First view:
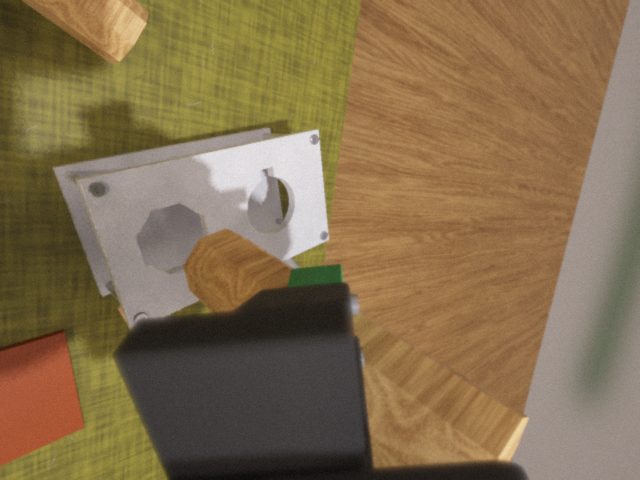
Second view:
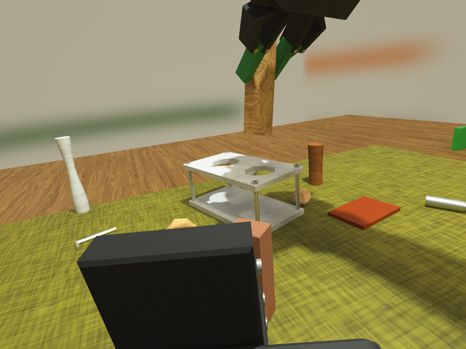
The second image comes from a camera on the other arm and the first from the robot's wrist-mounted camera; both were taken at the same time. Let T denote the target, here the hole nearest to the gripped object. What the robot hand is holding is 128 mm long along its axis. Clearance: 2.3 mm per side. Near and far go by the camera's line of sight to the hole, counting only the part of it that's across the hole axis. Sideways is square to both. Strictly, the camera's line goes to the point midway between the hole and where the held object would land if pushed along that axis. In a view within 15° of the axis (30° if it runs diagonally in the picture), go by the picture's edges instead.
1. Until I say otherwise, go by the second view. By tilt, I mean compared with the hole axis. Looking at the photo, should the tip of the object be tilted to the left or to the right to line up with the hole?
To the right.
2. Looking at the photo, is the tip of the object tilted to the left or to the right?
To the left.
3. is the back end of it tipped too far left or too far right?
right
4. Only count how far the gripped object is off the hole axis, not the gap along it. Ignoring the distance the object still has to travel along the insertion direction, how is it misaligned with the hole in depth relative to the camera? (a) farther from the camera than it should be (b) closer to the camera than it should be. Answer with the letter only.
a
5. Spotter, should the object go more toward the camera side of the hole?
Yes
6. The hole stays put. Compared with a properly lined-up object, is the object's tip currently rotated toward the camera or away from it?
The tip is rotated 6° toward the camera.
